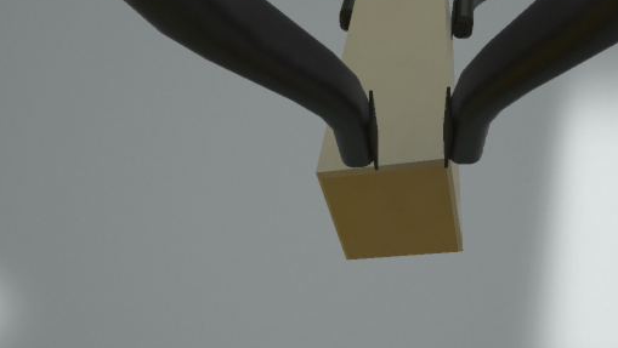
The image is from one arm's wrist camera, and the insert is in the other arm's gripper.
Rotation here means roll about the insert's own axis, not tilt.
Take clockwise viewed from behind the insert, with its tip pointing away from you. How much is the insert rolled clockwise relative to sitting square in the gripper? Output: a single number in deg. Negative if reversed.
+12.6
